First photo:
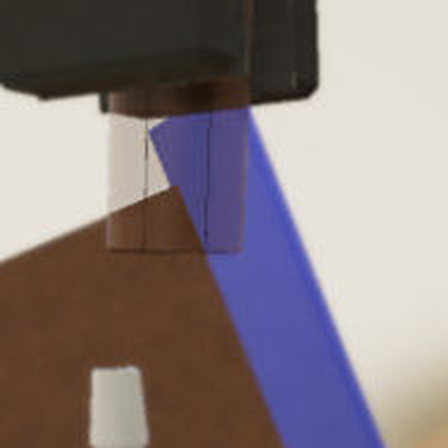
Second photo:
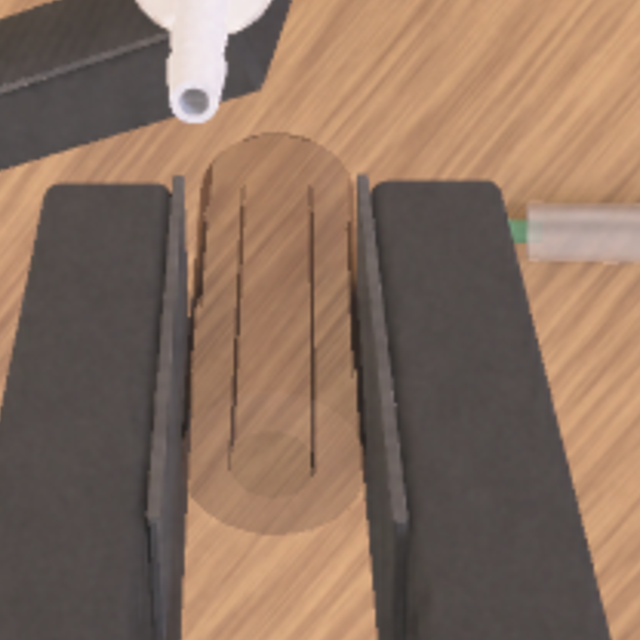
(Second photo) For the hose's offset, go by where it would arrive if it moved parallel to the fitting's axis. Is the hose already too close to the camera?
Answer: No

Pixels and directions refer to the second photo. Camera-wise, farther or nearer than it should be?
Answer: Farther

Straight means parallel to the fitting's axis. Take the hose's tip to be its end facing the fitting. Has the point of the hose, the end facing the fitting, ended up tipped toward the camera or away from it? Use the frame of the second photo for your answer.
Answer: Toward the camera

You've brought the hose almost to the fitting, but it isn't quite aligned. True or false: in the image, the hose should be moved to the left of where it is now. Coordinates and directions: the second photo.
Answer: True

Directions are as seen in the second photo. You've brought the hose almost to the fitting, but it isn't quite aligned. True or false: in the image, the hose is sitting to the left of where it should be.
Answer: False

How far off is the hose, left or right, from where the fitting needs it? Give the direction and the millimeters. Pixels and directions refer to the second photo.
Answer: 5.6 mm right
